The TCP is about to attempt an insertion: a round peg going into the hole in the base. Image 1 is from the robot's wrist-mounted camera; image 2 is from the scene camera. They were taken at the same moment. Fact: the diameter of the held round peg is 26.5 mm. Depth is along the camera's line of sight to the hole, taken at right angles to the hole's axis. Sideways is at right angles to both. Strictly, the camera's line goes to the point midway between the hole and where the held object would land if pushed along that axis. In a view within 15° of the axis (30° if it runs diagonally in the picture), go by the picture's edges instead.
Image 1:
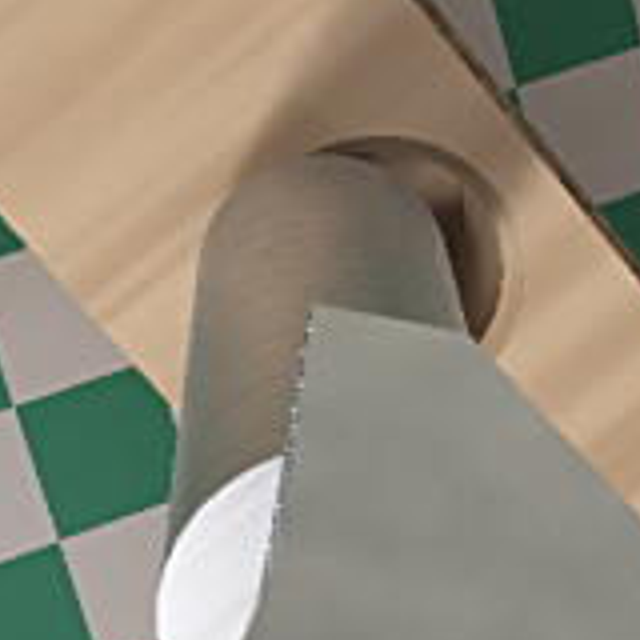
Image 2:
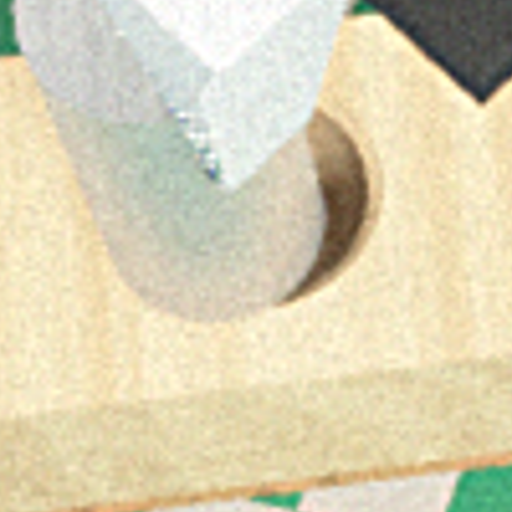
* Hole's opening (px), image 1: (378, 281)
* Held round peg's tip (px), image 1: (323, 275)
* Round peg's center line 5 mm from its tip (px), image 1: (324, 290)
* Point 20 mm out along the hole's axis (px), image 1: (403, 336)
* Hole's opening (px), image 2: (252, 189)
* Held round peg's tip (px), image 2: (214, 219)
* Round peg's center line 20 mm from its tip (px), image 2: (197, 167)
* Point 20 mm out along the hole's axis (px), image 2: (234, 122)
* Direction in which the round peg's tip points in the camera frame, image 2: [-0.09, 0.31, 0.95]
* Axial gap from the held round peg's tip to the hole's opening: 1.4 mm
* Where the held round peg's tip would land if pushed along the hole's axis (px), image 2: (215, 223)
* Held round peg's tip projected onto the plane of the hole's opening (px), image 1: (321, 271)
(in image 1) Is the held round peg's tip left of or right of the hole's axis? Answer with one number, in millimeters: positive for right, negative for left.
-5.2
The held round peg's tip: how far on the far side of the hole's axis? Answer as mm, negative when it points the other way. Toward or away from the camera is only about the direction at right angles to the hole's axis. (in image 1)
-3.4
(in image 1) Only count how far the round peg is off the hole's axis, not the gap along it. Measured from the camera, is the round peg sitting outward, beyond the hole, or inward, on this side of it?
Inward
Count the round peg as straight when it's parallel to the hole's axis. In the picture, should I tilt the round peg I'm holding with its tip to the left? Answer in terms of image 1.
Yes
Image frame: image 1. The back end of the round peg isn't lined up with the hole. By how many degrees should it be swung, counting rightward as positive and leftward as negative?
+5°
